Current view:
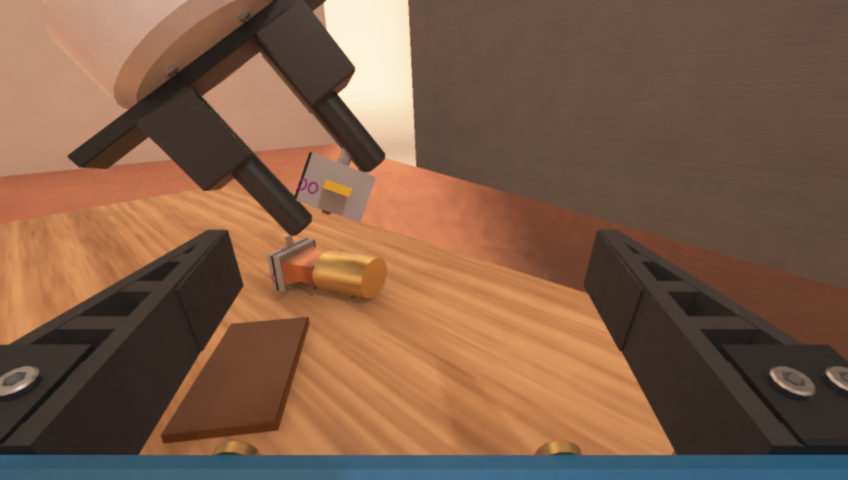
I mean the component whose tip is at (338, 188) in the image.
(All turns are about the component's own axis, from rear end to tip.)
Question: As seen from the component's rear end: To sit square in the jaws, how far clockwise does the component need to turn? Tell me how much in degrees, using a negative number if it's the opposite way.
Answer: -30
